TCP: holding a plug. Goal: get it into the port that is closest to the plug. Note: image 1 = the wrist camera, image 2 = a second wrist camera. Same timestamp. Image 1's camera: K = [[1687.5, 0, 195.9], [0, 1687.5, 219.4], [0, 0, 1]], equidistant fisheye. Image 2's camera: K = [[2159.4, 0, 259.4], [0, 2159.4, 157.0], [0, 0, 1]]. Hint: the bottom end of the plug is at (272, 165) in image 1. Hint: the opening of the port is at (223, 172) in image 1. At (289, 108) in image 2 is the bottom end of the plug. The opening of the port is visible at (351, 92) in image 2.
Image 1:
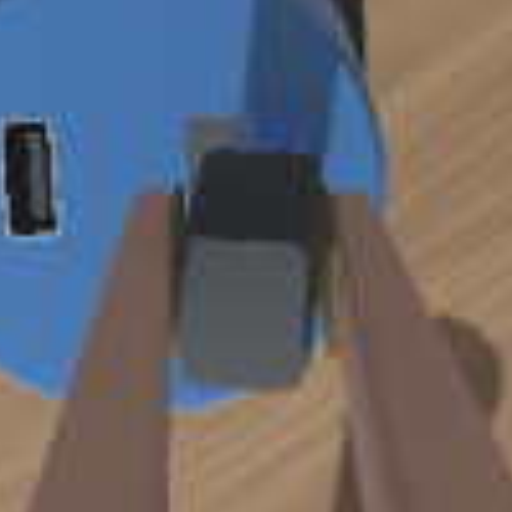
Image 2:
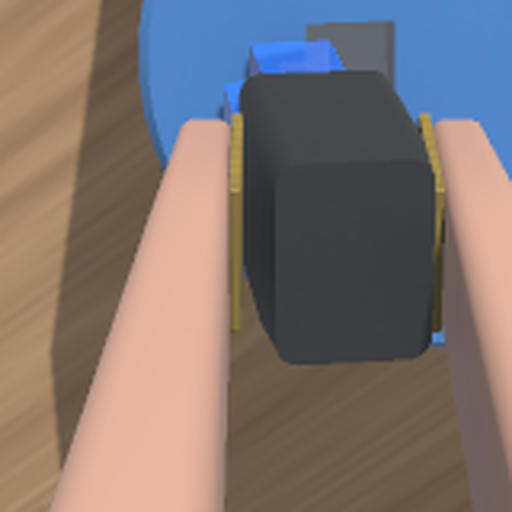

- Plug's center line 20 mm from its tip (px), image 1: (256, 244)
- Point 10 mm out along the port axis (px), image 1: (225, 205)
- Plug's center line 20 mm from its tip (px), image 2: (323, 190)
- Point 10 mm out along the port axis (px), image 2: (356, 137)
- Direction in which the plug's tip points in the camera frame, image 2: [-0.11, -0.32, 0.94]
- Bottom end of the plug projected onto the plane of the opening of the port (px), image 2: (289, 105)
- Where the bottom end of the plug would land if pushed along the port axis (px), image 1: (272, 162)
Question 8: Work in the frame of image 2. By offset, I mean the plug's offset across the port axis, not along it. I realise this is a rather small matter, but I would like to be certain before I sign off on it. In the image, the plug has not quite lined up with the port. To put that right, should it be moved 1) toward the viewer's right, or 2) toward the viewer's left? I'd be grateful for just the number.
1
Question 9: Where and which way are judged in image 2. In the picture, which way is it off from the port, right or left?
left
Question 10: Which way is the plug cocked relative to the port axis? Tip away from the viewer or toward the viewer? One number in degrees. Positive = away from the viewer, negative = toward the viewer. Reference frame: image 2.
3
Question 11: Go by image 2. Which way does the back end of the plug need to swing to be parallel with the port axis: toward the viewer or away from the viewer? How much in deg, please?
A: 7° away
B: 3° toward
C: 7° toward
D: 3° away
D
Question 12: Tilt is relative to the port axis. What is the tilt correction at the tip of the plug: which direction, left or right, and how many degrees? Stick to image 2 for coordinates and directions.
Right, 7°
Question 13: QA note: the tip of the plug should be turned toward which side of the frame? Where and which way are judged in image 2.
Right
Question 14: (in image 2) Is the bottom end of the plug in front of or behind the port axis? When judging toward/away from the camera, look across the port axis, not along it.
Behind
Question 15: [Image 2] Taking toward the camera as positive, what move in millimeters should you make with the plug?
1 mm
